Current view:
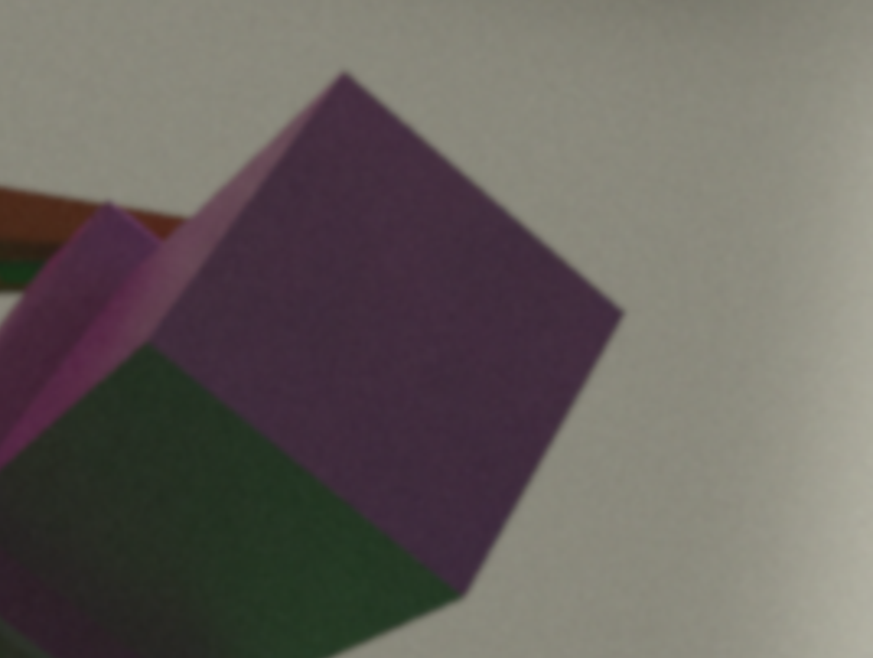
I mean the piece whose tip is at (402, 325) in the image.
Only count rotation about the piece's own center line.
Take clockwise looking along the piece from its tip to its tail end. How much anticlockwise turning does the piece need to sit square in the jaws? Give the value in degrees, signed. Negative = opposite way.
18
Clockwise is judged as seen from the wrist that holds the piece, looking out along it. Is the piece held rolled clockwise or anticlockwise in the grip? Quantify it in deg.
Anticlockwise, 18 deg
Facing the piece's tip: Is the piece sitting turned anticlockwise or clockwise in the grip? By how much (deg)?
Clockwise, 18 deg
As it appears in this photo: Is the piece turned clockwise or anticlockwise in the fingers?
Clockwise
